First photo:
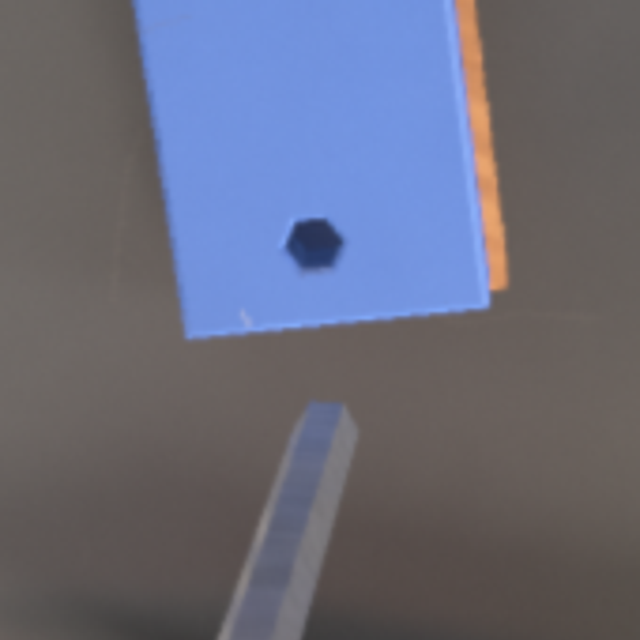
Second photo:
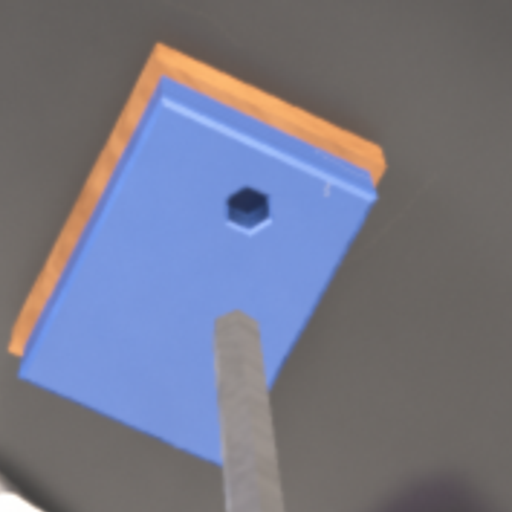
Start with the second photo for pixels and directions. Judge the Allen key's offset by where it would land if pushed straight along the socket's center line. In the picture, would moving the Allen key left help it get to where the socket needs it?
No
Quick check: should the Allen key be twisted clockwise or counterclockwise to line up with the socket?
counterclockwise
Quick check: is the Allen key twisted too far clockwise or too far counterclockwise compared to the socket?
clockwise
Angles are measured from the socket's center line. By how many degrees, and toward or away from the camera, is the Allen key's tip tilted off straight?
3 degrees, toward the camera.
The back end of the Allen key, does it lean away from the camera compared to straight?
Yes
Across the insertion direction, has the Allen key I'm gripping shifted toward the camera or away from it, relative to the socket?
It has shifted toward the camera.
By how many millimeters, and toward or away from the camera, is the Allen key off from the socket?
3.1 mm toward the camera.
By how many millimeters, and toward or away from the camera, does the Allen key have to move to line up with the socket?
3.1 mm away from the camera.
